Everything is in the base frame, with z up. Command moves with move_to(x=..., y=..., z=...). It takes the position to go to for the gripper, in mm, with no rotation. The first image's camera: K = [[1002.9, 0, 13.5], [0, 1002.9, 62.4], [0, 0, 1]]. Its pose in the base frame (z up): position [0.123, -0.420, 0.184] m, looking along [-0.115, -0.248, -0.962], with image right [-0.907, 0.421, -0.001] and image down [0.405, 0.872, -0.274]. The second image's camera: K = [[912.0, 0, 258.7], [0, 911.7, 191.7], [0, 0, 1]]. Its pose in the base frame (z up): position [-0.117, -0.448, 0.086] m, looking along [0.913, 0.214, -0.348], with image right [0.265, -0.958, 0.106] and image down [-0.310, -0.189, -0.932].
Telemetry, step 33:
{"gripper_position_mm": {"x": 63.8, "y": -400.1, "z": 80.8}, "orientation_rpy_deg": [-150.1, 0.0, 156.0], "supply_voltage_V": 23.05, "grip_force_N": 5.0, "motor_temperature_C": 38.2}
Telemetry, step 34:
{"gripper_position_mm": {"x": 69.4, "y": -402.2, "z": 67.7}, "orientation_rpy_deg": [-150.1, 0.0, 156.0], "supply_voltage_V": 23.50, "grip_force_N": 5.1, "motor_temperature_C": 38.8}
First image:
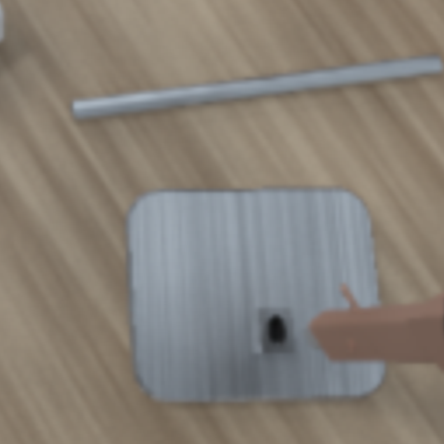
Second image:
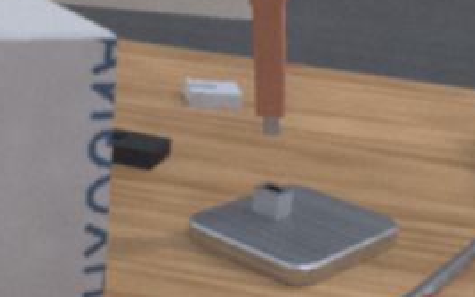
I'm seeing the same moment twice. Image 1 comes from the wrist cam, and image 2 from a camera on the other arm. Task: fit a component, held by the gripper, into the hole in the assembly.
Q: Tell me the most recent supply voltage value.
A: 23.50 V
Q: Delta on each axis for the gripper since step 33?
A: {"x": 5.6, "y": -2.1, "z": -13.1}
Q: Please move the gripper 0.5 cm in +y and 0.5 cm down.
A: move_to(x=69.4, y=-397.2, z=62.7)
